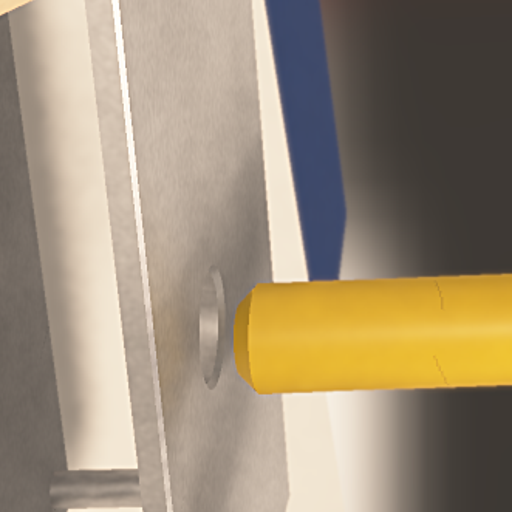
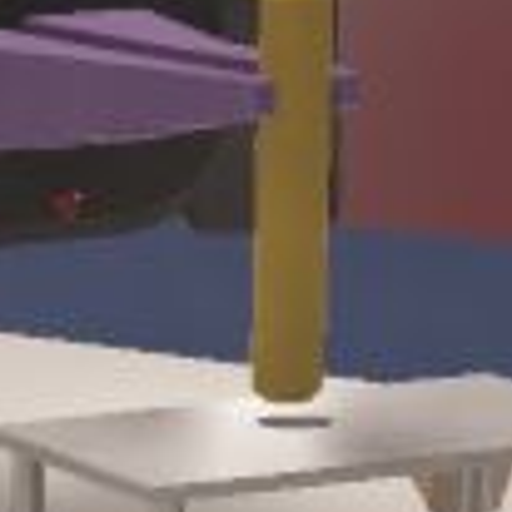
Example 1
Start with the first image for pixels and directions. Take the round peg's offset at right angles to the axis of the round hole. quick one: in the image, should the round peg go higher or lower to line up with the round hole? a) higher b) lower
a

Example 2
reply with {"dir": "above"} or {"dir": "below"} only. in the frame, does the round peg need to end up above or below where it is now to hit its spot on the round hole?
{"dir": "above"}

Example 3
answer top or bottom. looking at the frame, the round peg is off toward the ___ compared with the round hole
bottom

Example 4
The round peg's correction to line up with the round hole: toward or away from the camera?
Away

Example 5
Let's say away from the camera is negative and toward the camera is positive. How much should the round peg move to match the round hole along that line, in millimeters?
-1 mm
